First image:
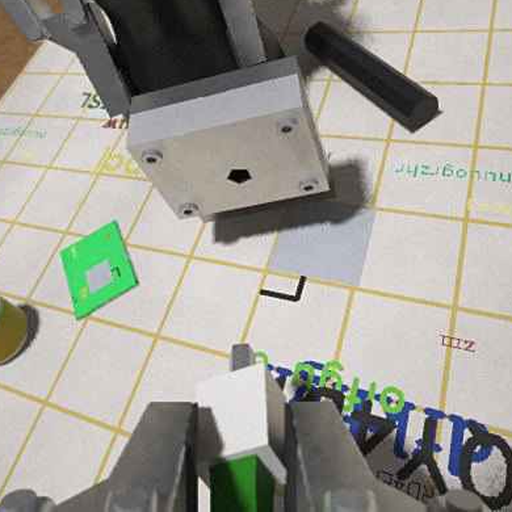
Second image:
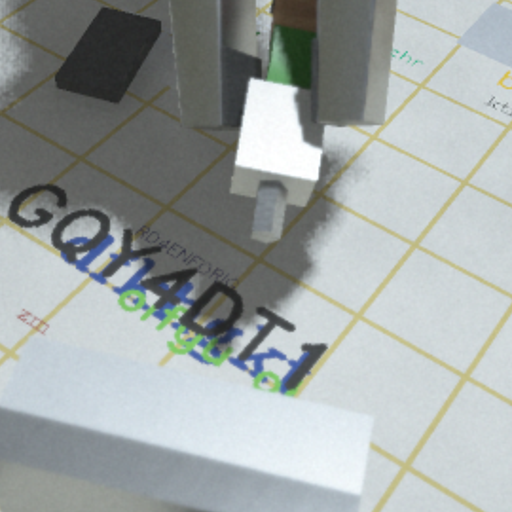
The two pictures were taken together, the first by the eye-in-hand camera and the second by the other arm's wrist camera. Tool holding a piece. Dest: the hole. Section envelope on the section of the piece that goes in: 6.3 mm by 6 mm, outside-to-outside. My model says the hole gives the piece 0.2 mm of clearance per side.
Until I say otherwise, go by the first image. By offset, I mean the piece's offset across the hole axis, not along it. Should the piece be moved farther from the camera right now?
No
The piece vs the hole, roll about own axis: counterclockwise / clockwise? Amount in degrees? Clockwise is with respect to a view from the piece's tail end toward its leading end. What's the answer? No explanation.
7 deg counterclockwise
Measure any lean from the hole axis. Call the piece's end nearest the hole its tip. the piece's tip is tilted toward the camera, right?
no
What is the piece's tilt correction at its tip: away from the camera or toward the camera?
The tip needs 22° toward the camera.
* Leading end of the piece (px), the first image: (242, 351)
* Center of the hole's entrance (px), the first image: (239, 176)
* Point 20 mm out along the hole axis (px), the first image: (240, 234)
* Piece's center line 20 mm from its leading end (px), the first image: (242, 428)
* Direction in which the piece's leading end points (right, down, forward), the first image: [0.00, -0.48, 0.88]
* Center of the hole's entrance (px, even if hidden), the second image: (191, 450)
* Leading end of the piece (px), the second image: (264, 236)
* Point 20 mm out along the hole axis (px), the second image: (221, 354)
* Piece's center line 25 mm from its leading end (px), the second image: (281, 122)
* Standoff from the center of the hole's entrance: 51.2 mm
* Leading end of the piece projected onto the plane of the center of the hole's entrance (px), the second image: (196, 456)
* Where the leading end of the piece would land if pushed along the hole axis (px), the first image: (238, 180)
